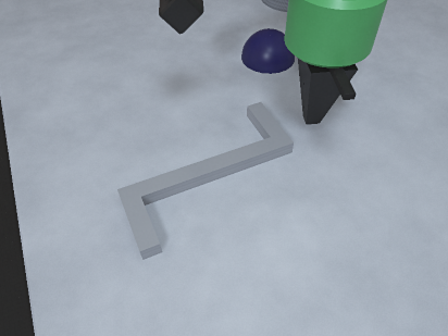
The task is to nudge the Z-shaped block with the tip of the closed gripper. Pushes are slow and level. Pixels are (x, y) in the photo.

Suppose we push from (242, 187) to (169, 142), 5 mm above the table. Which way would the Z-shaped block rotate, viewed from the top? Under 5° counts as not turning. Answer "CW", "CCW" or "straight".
CCW
